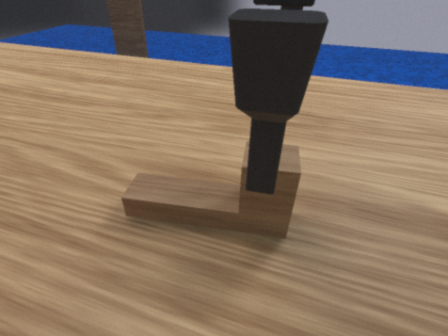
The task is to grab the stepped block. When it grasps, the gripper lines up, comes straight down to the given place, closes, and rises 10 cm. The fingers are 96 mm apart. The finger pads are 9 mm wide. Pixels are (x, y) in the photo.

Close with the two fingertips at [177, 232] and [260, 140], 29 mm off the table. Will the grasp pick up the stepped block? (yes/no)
no
